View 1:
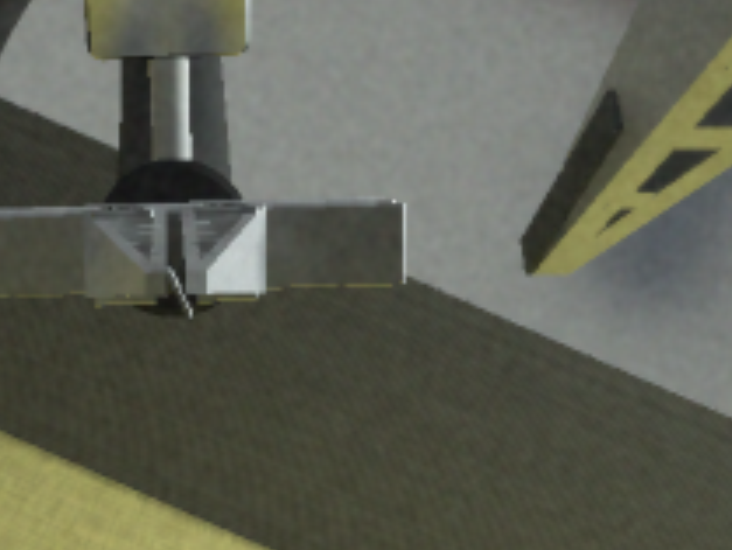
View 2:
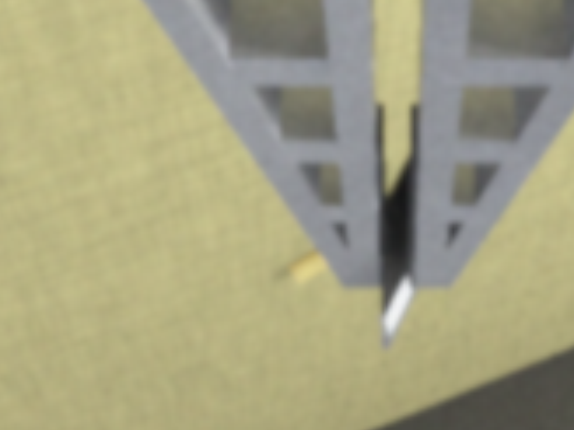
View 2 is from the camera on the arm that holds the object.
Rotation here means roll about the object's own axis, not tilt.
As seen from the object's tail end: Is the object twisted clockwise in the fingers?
yes
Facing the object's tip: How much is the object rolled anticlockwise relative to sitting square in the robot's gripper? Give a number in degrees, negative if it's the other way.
23
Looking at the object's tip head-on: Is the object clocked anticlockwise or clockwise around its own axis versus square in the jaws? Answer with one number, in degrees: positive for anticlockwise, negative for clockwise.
23
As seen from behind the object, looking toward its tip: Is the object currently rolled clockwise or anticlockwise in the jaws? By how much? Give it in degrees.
23° clockwise
